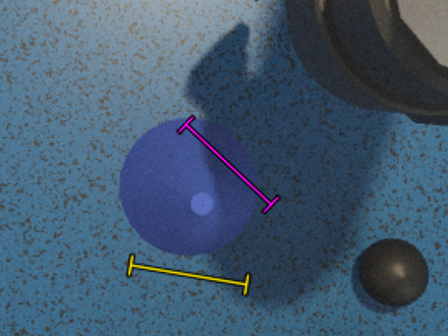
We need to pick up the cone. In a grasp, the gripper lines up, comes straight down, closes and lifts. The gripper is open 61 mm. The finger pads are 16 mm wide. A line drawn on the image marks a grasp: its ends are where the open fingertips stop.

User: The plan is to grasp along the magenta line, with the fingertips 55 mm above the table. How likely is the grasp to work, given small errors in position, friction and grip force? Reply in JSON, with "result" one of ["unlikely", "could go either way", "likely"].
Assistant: {"result": "unlikely"}
